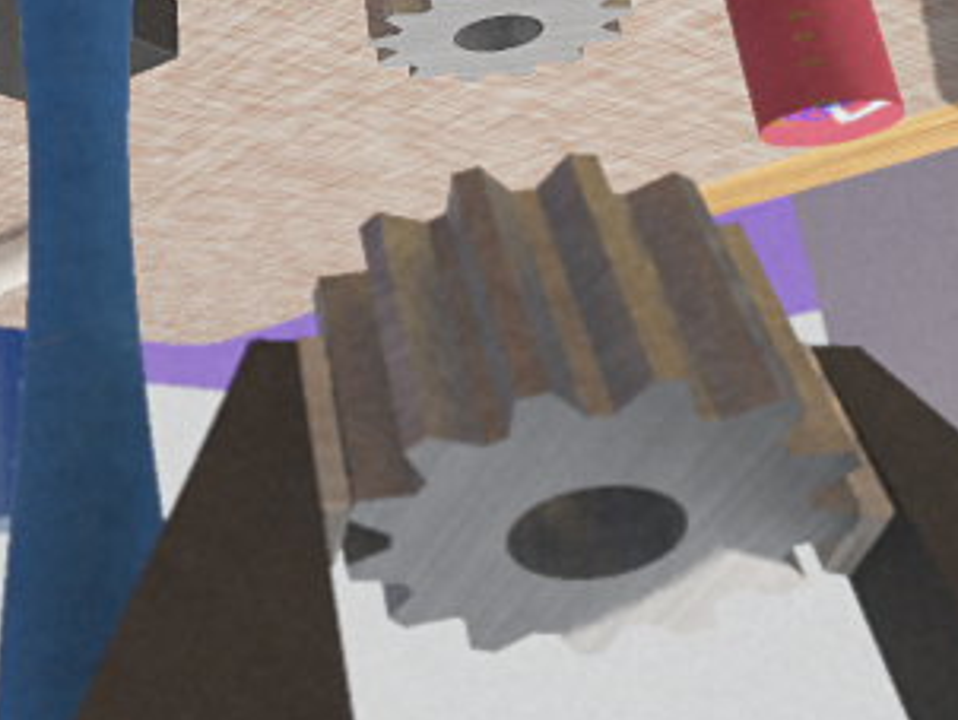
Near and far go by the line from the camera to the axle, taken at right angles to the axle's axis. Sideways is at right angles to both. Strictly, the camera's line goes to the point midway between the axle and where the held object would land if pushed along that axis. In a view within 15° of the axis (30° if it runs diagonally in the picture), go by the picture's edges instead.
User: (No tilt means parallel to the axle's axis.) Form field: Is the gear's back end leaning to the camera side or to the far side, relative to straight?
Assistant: The back end leans 25° to the camera side.
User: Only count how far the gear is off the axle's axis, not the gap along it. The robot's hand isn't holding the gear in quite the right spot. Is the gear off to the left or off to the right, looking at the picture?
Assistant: It's off to the left.
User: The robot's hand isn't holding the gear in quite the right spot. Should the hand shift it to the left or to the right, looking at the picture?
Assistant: It should shift it to the right.
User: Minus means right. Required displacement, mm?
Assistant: -28.5 mm
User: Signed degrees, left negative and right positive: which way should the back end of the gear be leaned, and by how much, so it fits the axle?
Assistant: -9°
